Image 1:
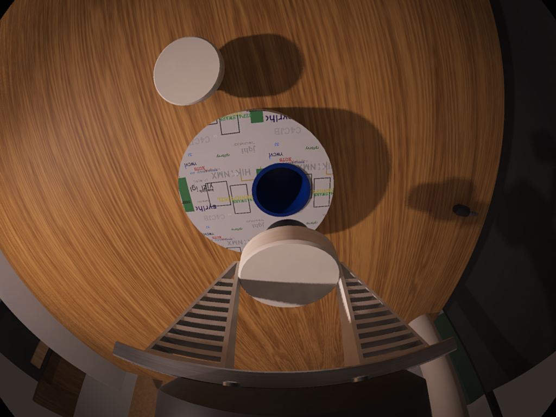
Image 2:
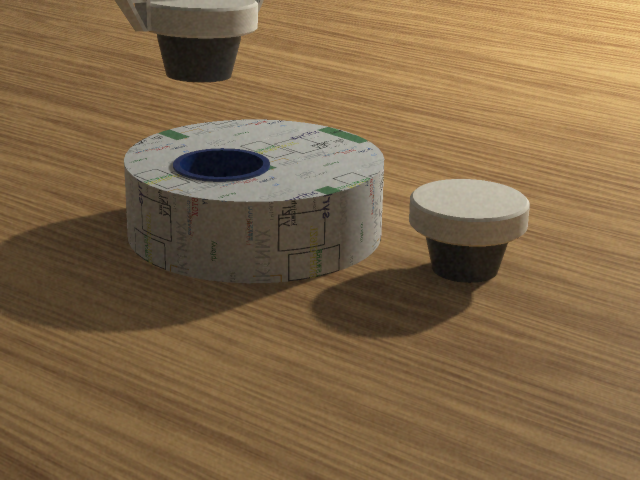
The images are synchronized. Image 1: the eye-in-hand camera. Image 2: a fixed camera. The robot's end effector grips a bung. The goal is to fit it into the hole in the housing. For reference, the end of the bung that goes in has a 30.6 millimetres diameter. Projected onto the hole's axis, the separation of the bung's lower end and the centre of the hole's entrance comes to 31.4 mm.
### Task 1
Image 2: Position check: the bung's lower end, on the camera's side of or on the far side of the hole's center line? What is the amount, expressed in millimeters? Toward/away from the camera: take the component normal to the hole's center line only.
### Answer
Far side, 8.8 mm

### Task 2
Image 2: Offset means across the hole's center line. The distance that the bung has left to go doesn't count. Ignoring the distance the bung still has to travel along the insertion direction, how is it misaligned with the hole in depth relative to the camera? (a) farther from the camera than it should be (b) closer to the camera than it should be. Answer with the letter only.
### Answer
a

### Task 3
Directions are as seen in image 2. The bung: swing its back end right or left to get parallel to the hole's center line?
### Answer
Left

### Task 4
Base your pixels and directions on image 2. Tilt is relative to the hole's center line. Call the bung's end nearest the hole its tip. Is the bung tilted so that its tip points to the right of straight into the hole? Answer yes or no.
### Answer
no

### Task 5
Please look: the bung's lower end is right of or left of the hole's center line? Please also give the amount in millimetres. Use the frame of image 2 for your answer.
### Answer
Left, 7.8 mm

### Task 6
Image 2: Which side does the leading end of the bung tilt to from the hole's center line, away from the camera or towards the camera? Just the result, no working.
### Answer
Towards

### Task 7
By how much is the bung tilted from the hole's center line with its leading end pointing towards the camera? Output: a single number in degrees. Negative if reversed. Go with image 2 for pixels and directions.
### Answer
2

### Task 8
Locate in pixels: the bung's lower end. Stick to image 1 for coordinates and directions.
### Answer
[287, 238]

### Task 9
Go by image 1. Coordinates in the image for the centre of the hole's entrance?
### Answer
[281, 191]

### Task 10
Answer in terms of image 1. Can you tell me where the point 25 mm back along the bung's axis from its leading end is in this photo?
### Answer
[289, 275]

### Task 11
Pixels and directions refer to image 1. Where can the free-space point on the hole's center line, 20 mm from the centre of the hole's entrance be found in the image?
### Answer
[283, 207]

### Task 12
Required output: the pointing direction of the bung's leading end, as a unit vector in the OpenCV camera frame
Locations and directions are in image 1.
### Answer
[0.00, -0.51, 0.86]

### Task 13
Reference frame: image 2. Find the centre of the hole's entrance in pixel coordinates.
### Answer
[221, 163]

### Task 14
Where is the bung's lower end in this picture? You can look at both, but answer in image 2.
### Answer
[198, 75]

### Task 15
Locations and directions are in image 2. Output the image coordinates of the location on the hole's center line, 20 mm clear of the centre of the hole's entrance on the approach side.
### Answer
[220, 111]

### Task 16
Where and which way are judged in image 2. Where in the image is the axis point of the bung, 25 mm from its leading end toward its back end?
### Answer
[199, 7]

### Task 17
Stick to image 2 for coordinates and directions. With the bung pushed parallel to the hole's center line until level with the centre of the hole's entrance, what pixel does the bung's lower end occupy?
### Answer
[200, 156]

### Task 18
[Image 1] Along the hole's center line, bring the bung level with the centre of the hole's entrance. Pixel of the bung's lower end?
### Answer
[283, 208]
